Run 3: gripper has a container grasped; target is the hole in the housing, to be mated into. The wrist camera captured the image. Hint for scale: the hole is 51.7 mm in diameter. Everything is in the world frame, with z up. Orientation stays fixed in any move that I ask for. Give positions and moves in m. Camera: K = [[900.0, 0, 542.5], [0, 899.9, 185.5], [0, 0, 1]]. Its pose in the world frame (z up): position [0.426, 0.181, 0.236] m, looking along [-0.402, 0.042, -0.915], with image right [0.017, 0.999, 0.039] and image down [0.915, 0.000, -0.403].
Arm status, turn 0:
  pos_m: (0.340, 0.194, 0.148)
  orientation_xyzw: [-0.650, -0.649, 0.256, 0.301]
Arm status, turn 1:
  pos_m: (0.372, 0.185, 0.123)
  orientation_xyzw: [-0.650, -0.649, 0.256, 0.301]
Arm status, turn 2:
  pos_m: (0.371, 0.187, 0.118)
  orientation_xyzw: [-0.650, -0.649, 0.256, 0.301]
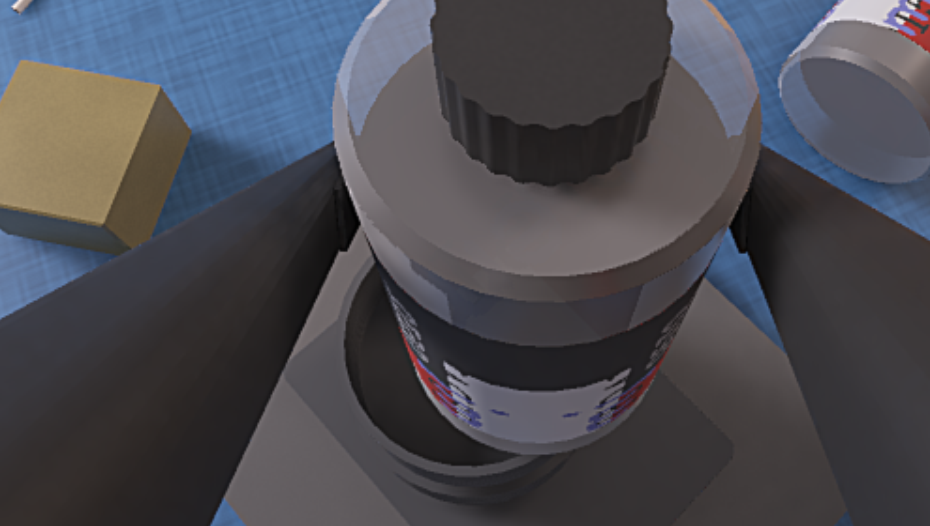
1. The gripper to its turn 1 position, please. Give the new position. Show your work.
Now at (0.371, 0.187, 0.118)
Move by (0.001, -0.002, 0.005)
x: 0.371 + 0.001 = 0.372
y: 0.187 - 0.002 = 0.185
z: 0.118 + 0.005 = 0.123
Answer: (0.372, 0.185, 0.123)

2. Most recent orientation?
[-0.650, -0.649, 0.256, 0.301]

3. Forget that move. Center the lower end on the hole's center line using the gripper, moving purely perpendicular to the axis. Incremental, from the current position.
(-0.001, -0.013, 0.000)
